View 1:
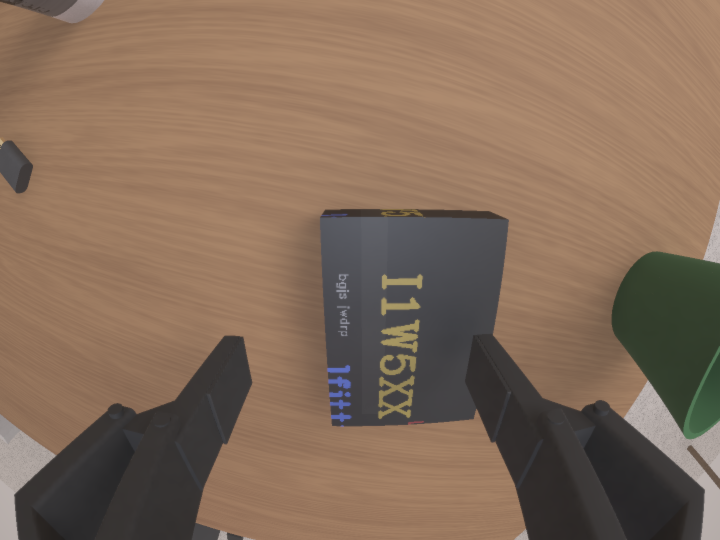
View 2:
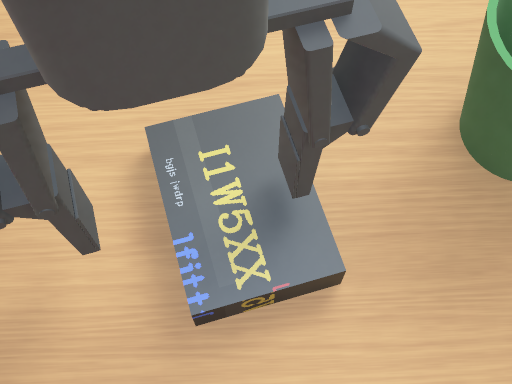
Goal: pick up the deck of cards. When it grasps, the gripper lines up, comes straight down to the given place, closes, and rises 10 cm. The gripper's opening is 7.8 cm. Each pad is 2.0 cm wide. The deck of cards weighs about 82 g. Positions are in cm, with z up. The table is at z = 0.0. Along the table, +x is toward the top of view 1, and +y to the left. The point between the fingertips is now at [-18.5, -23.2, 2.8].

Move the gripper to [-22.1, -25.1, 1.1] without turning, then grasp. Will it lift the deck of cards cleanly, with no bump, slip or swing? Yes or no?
Yes

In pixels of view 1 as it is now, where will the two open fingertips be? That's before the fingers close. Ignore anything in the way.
[314, 406] and [484, 399]

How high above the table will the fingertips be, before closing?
1.1 cm

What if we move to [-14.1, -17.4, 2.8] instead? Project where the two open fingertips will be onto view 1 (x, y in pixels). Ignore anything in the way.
[96, 244] and [293, 236]

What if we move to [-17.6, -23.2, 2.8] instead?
[244, 340] and [472, 339]
